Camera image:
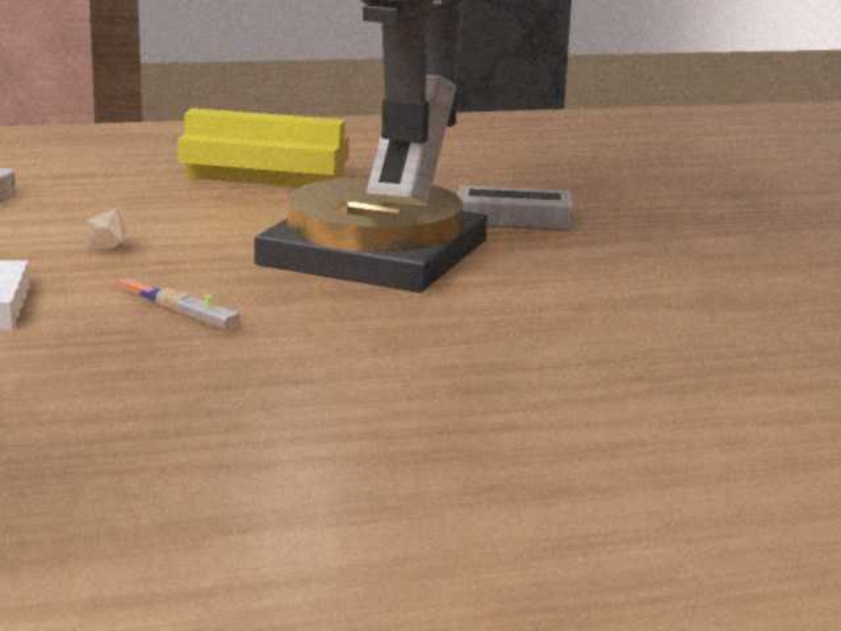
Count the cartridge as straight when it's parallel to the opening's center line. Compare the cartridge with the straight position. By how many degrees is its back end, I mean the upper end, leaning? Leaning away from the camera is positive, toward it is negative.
+27°
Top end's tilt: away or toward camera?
away
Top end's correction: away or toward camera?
toward
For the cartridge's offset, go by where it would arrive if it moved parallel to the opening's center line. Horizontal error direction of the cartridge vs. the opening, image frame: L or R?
R
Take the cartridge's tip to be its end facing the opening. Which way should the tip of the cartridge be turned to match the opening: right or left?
Right
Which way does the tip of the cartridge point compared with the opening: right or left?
Left
